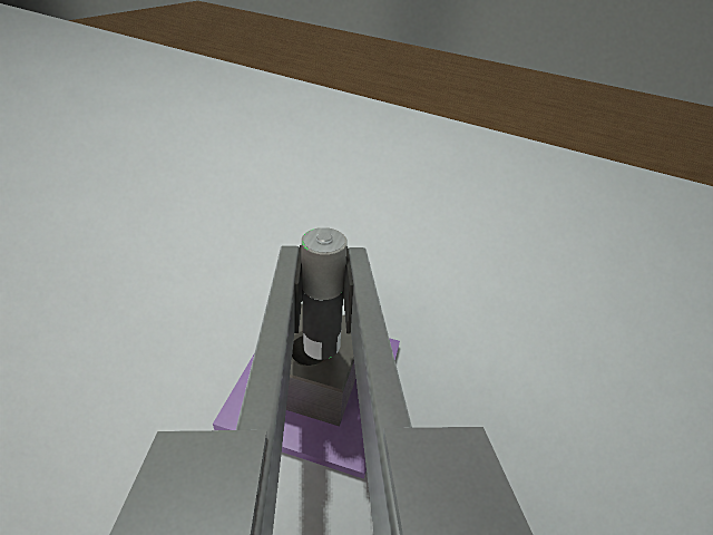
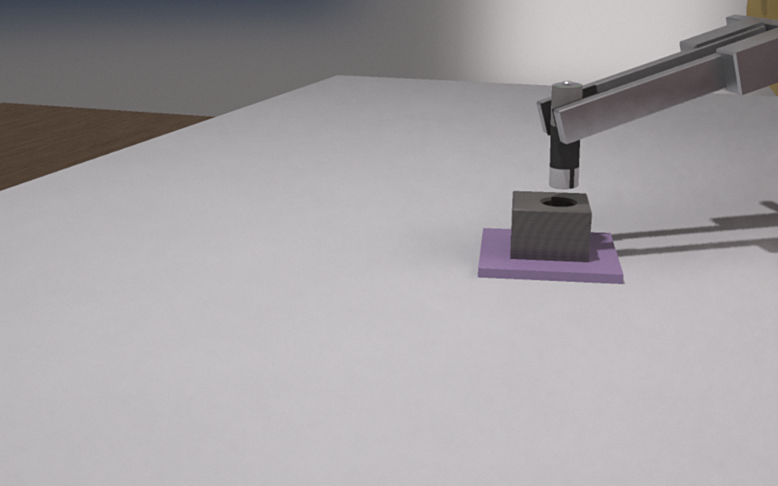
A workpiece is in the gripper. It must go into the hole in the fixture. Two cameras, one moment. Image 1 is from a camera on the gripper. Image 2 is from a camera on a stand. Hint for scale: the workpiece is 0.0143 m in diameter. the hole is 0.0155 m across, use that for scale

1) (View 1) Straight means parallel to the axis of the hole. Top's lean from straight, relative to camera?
2° away from the camera.
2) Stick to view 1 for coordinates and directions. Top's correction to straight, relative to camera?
2° toward the camera.
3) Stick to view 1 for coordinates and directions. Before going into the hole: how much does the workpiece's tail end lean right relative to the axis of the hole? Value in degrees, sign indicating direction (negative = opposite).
0
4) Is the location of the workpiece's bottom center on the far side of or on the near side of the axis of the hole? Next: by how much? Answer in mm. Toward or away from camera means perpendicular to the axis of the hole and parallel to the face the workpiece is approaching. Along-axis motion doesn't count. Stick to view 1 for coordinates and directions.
Near side, 4.2 mm
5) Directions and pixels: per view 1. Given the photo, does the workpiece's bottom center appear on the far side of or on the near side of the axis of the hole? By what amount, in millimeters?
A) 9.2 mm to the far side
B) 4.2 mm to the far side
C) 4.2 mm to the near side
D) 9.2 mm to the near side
C
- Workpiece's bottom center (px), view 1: (321, 345)
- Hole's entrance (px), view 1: (309, 347)
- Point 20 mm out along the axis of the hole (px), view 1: (309, 313)
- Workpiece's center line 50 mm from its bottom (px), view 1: (324, 239)
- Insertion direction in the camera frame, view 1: [-0.08, 0.75, 0.65]
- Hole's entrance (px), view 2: (558, 201)
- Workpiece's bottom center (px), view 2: (563, 185)
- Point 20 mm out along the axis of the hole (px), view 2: (560, 161)
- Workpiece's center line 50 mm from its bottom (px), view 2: (567, 84)
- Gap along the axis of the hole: 6.6 mm
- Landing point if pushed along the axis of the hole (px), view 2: (562, 198)
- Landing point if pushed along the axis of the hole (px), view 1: (321, 355)
